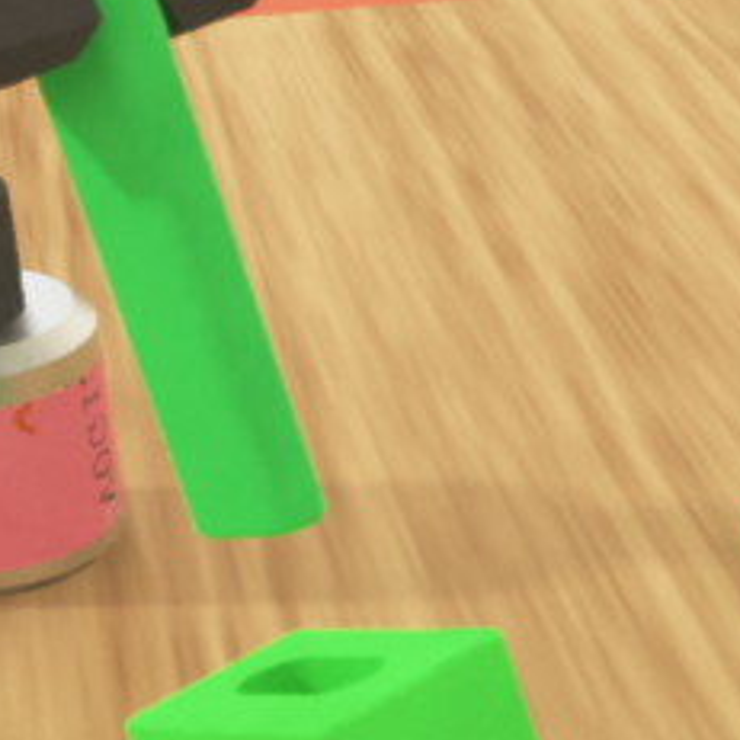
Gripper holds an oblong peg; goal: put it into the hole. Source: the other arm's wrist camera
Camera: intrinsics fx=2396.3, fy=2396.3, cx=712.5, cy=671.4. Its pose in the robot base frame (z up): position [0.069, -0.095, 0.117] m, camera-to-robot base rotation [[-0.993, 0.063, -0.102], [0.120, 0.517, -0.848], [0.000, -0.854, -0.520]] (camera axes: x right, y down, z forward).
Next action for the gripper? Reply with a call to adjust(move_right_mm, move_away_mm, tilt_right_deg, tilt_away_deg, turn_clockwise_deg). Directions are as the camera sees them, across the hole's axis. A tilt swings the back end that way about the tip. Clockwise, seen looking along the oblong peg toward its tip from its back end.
adjust(-0.5, 0.6, 0, 0, 0)
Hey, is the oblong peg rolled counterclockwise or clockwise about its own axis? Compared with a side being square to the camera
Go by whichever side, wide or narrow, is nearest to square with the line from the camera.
Counterclockwise
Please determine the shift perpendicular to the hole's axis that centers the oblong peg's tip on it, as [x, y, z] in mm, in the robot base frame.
[0.5, -0.5, -0.3]
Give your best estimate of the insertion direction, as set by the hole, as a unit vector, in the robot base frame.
[-0.24, 0.25, -0.94]
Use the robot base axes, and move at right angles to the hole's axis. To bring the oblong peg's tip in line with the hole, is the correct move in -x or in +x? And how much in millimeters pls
+x, 1 mm
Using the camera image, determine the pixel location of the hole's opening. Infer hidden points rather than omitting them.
[309, 675]
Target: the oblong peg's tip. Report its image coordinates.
[263, 528]
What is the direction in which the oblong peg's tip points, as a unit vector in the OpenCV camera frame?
[0.27, 0.92, 0.30]
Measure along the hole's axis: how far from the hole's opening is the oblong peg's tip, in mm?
12 mm
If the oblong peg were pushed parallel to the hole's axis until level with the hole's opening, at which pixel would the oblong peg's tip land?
[315, 675]
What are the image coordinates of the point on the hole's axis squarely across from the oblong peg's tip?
[257, 529]
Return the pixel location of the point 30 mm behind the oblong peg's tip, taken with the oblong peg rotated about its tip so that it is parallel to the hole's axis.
[126, 140]
